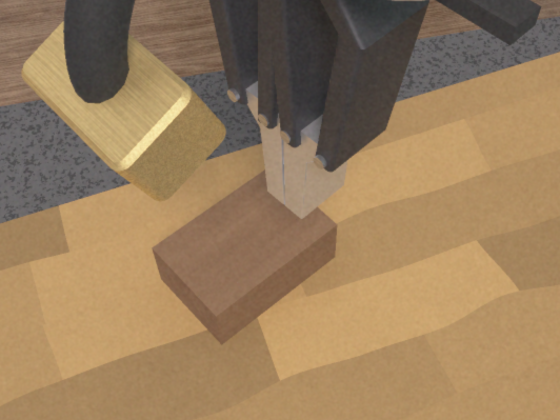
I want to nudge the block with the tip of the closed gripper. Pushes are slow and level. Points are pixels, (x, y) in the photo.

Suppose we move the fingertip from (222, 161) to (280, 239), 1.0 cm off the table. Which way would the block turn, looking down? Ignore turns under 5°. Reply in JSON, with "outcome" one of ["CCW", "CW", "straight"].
{"outcome": "CW"}
